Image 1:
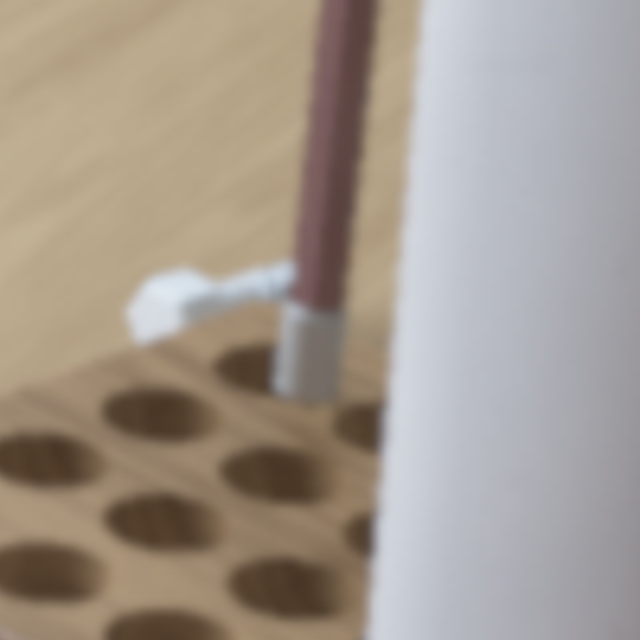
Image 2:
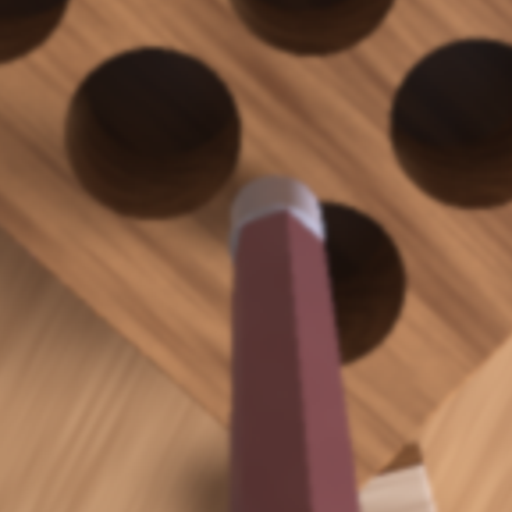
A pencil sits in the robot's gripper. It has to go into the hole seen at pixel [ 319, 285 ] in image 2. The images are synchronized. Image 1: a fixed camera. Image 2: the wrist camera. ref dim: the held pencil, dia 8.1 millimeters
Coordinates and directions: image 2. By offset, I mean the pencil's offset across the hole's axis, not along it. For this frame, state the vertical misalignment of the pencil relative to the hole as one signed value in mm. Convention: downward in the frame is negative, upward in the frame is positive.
+6.7 mm
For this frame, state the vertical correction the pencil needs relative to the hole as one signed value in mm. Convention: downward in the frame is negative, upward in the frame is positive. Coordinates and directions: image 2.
-6.7 mm
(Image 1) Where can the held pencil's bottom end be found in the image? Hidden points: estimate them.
[306, 395]
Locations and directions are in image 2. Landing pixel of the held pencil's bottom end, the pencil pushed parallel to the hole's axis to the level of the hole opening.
[275, 215]
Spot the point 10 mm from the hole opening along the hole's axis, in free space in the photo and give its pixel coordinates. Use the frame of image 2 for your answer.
[323, 317]
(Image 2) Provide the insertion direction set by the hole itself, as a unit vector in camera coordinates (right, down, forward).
[-0.07, -0.16, 0.98]
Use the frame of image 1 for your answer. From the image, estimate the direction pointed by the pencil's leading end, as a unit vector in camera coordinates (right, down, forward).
[-0.05, 0.87, 0.50]
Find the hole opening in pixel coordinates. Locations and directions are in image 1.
[274, 370]
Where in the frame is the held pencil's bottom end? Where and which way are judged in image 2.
[275, 215]
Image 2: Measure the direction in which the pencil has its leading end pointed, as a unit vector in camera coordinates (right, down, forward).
[-0.07, -0.16, 0.98]
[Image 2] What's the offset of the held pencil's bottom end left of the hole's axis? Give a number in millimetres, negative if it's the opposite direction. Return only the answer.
4.0
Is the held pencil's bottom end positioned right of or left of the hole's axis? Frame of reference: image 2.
Left
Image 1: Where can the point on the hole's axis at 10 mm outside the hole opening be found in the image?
[282, 300]
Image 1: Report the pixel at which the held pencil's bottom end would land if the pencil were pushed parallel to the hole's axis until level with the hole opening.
[306, 396]
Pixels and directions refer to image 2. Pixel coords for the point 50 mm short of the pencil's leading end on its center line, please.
[285, 391]
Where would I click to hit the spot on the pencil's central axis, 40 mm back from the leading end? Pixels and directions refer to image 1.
[338, 105]
